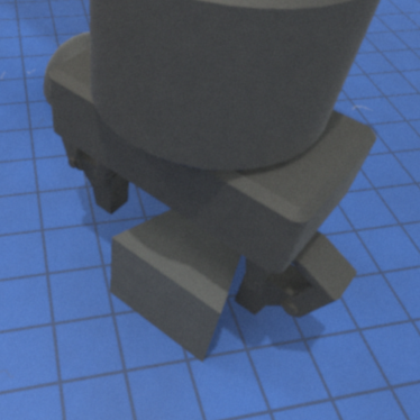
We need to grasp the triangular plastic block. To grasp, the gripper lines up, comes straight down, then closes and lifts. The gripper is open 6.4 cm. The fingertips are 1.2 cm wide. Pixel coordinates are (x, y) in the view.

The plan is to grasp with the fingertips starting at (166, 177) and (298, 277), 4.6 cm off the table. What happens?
The fingers miss it, and close on air.
